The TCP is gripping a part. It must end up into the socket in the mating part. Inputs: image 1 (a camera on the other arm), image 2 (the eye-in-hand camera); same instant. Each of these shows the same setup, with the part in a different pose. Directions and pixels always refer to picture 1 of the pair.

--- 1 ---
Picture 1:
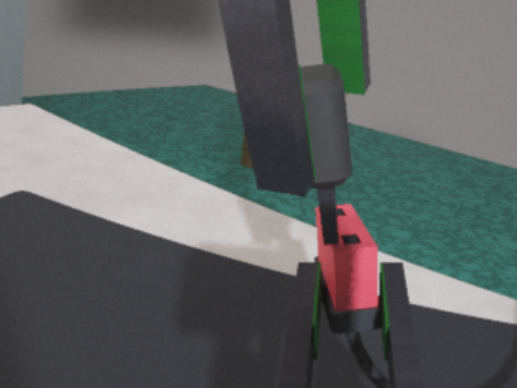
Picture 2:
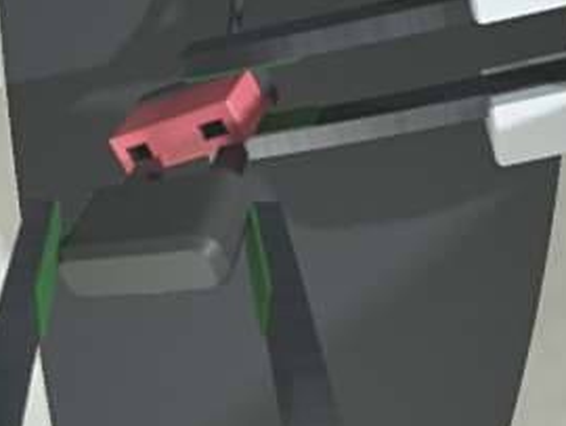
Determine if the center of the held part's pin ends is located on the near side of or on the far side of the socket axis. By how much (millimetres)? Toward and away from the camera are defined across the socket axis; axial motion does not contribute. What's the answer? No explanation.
4.3 mm to the near side
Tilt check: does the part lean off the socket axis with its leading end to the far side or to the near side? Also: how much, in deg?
4° to the far side
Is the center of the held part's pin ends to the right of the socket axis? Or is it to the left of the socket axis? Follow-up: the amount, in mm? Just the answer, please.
3.5 mm left
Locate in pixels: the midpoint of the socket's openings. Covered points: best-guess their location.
(343, 224)
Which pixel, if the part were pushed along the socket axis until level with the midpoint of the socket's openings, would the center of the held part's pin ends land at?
(331, 230)
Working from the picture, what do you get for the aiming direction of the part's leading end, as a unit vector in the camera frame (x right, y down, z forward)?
[0.09, 0.96, 0.26]

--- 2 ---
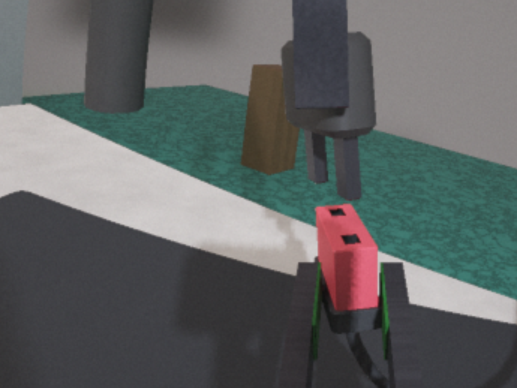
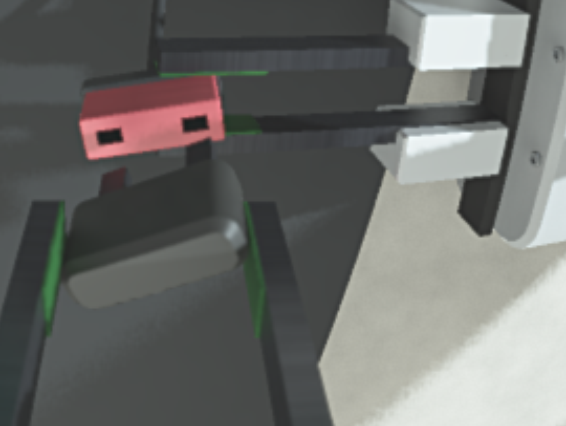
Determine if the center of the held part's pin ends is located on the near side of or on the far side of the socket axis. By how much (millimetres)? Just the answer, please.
1.6 mm to the near side
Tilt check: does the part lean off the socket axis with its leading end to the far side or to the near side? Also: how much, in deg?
2° to the near side
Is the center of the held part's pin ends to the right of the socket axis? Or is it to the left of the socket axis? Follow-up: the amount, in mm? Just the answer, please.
2.6 mm left
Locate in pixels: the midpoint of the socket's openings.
(343, 224)
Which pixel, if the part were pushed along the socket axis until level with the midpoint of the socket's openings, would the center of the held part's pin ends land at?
(334, 227)
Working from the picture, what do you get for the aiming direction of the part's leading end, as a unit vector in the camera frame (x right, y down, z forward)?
[0.07, 0.98, 0.17]

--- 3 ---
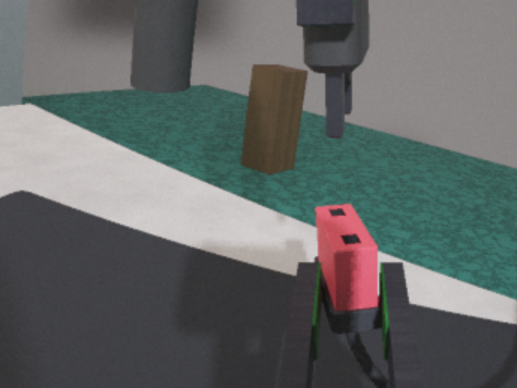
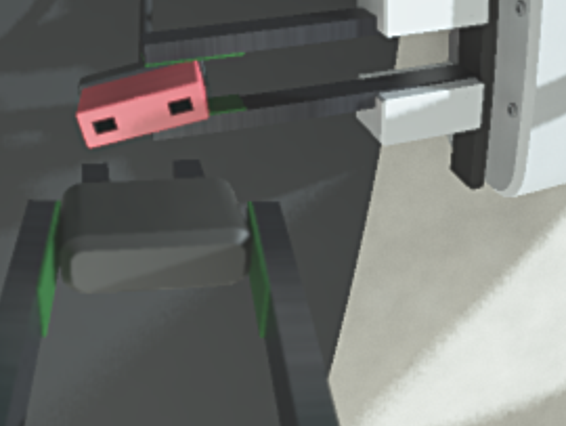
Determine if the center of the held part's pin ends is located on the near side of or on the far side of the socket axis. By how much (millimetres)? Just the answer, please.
0.0 mm
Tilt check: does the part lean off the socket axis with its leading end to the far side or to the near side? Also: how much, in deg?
6° to the far side
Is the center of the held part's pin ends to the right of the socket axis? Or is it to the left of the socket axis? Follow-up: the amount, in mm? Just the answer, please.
0.1 mm right
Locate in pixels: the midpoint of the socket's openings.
(343, 224)
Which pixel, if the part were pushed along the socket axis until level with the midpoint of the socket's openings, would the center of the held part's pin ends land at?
(343, 224)
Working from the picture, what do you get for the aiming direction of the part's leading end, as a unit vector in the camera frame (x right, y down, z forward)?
[0.01, 0.95, 0.31]

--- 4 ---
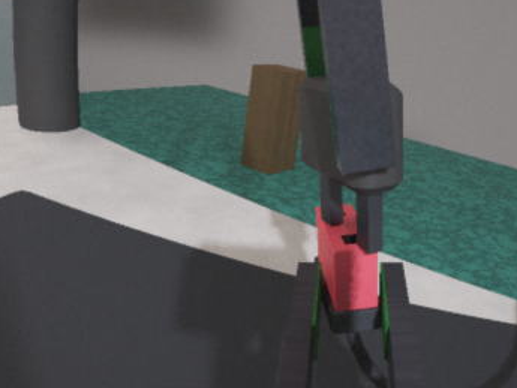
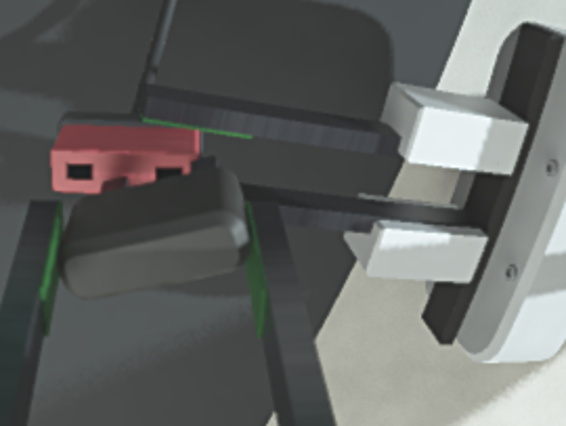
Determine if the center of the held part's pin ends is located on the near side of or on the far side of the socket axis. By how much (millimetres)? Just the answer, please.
8.7 mm to the near side
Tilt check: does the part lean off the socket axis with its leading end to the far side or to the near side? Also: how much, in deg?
0°
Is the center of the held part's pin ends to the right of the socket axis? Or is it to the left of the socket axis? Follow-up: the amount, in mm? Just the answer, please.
1.6 mm right
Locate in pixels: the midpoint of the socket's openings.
(343, 224)
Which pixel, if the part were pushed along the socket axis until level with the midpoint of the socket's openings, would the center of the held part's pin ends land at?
(349, 236)
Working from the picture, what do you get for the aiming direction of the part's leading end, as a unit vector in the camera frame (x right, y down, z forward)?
[0.02, 0.98, 0.20]

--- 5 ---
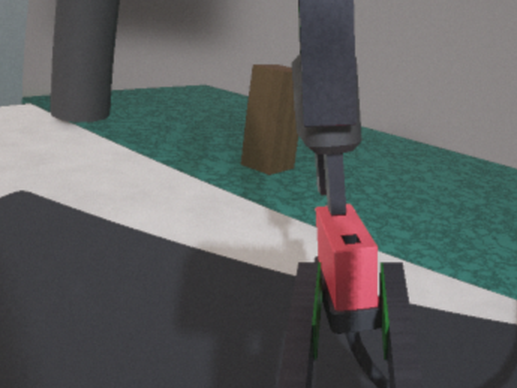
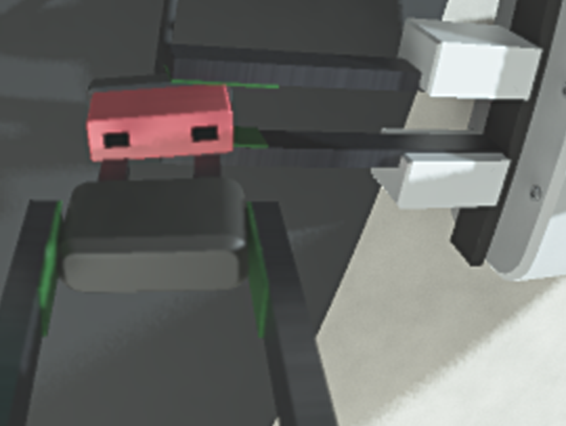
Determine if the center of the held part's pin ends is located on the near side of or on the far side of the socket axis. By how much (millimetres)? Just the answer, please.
0.5 mm to the near side
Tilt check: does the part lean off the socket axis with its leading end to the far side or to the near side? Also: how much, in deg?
3° to the near side
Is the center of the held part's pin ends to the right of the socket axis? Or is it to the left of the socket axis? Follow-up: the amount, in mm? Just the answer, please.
3.3 mm left
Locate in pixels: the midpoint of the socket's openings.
(343, 224)
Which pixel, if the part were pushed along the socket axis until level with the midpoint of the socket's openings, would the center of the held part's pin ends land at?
(331, 225)
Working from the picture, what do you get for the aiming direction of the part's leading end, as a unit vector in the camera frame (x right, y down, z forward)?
[0.06, 0.99, 0.15]

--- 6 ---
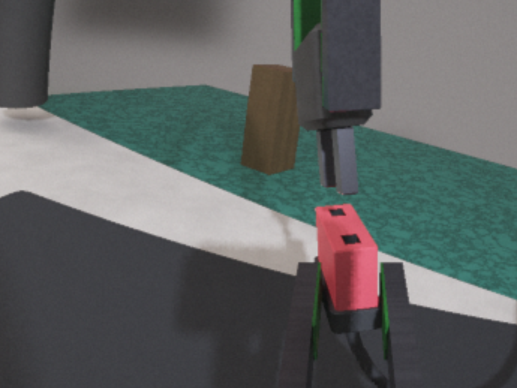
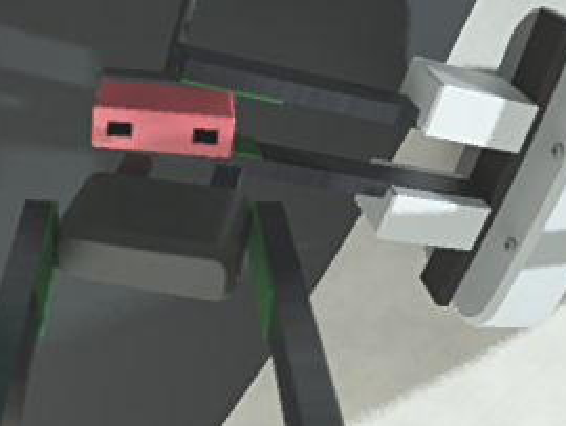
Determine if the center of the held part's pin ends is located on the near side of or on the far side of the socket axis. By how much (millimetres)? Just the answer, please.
6.2 mm to the near side
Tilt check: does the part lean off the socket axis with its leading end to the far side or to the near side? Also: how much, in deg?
11° to the near side
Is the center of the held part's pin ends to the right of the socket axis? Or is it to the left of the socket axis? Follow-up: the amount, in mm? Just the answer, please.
1.2 mm left
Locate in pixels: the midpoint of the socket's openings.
(343, 224)
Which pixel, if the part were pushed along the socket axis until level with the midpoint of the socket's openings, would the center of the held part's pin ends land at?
(339, 232)
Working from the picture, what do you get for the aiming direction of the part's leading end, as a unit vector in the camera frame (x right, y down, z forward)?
[0.08, 1.00, 0.02]
